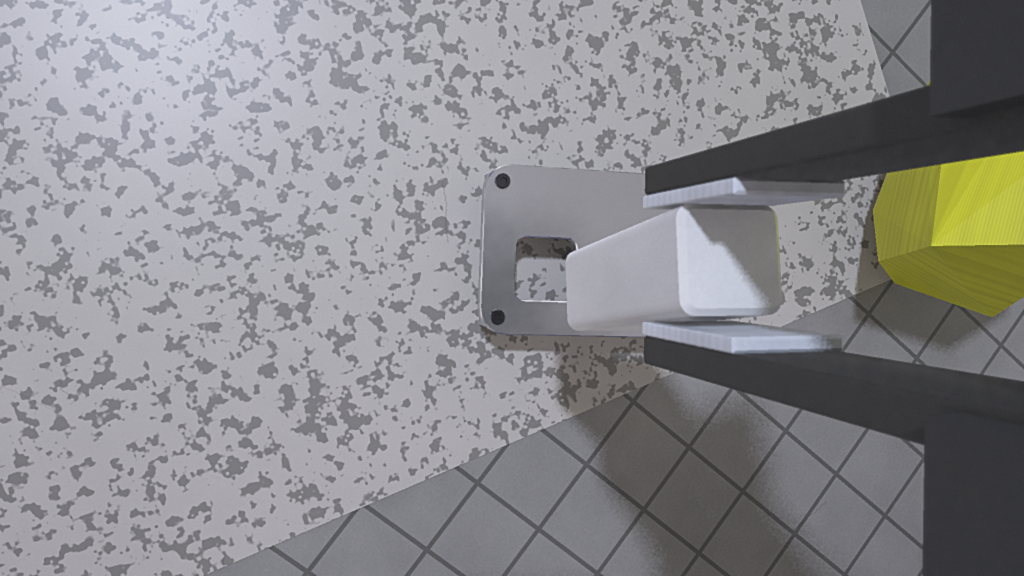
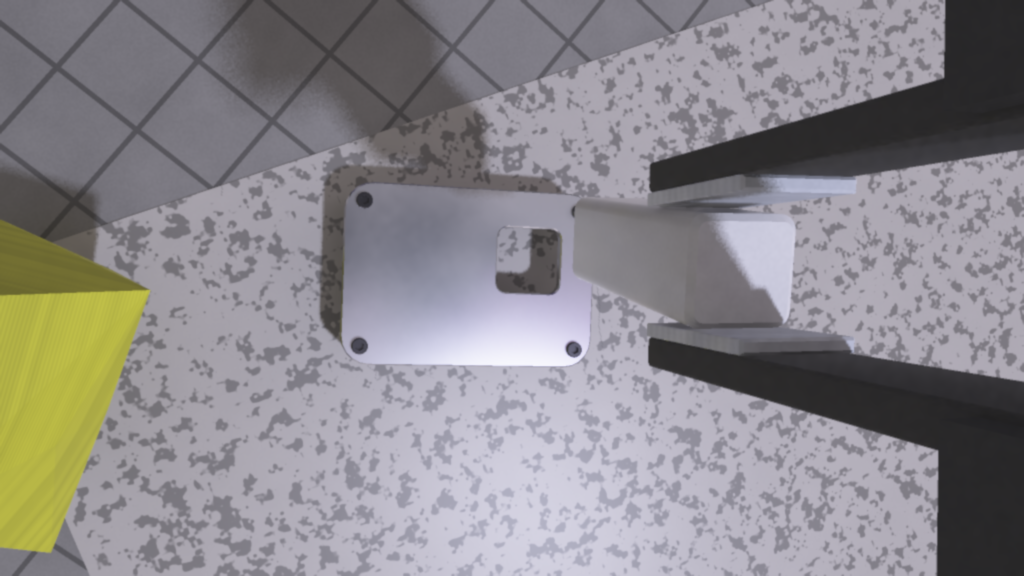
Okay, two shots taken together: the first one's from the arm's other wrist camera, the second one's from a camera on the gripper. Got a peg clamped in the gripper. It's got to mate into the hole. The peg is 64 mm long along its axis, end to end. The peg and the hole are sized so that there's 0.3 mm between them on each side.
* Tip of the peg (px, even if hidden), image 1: (602, 291)
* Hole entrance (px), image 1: (545, 269)
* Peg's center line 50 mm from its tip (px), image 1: (696, 267)
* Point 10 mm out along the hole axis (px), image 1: (554, 269)
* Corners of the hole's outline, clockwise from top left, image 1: (516, 236), (577, 239), (574, 301), (514, 299)
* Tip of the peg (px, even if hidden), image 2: (611, 238)
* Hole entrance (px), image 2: (528, 260)
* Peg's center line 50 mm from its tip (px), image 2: (706, 262)
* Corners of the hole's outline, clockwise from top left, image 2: (498, 226), (561, 229), (559, 294), (495, 292)
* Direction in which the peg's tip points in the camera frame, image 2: [-0.23, -0.14, 0.96]
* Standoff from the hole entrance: 62 mm
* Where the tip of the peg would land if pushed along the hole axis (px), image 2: (540, 244)
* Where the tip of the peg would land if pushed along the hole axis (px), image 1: (535, 285)
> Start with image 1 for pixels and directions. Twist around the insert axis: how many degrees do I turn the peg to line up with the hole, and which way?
2.1°, clockwise
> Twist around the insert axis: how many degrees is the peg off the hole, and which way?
2.1°, counterclockwise
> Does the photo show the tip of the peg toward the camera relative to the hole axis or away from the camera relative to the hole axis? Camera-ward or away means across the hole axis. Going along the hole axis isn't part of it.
Toward
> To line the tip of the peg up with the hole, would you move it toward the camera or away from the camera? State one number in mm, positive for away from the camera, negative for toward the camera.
+3
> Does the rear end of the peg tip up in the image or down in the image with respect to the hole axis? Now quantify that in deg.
Up, 6.6°
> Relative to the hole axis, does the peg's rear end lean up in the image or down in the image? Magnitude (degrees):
Up, 6.6°
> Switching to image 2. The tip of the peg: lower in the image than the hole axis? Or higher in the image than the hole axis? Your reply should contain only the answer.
Higher
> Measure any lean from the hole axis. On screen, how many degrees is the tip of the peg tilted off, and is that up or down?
6.6°, up
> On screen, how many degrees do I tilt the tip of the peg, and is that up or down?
6.6°, down
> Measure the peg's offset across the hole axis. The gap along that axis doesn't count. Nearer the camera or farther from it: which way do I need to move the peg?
Nearer the camera.
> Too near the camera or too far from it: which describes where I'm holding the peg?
Too far from it.
